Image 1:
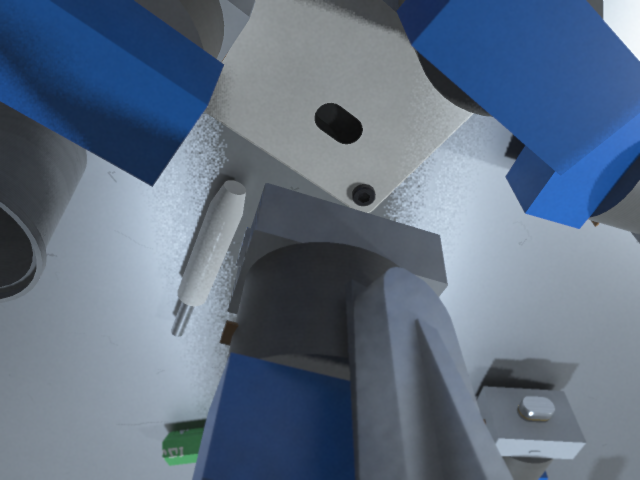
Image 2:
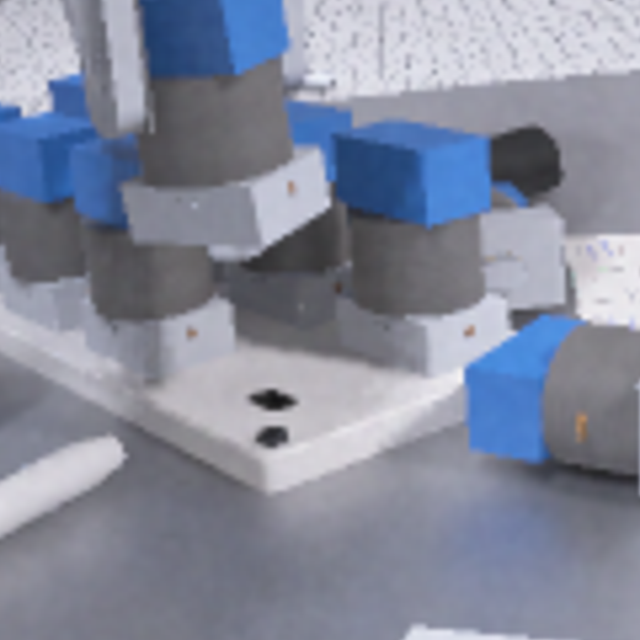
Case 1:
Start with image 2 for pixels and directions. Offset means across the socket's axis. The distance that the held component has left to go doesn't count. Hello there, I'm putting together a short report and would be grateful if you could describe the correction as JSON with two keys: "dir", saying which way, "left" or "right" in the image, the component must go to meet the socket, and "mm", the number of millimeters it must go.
{"dir": "right", "mm": 3.1}
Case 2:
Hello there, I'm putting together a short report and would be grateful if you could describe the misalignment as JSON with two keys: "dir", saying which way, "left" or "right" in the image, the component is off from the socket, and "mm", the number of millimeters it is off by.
{"dir": "left", "mm": 3.1}
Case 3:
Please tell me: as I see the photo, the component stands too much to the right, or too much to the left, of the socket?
Too much to the left
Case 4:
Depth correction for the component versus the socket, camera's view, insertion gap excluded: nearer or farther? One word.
farther
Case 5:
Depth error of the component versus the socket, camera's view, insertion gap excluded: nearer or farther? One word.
nearer
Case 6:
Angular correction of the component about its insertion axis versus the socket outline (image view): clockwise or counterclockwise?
clockwise
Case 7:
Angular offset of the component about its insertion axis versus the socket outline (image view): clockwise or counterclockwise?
counterclockwise
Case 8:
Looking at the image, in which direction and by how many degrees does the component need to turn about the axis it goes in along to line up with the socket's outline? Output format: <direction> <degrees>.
clockwise 19
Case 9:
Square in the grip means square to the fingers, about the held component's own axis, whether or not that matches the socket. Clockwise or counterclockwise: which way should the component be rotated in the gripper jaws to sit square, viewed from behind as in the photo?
Clockwise
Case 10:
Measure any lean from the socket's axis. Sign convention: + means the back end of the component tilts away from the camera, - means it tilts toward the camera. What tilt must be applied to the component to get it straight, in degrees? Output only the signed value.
+3
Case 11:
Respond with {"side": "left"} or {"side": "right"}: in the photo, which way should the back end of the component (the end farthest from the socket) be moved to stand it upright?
{"side": "right"}
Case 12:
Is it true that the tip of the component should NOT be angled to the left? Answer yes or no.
no
